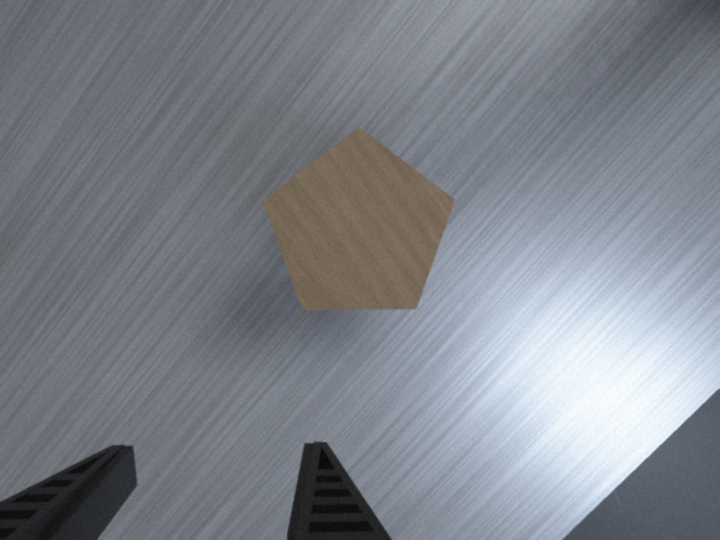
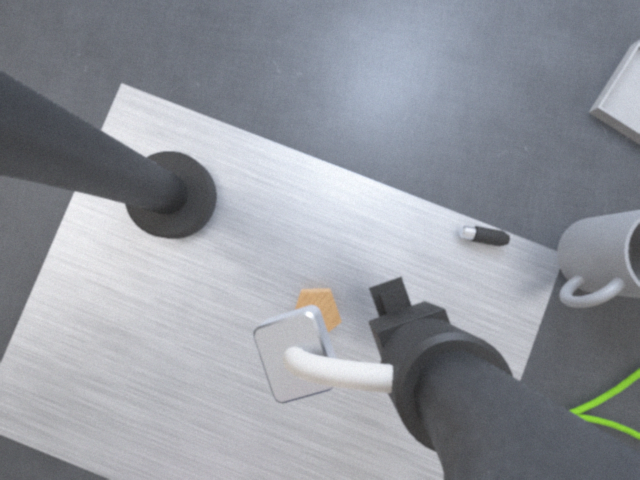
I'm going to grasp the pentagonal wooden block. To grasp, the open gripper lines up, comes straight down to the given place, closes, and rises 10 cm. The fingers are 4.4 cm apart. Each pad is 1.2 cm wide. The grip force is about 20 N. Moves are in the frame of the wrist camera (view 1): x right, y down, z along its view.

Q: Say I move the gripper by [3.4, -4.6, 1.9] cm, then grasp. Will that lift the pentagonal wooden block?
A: Yes
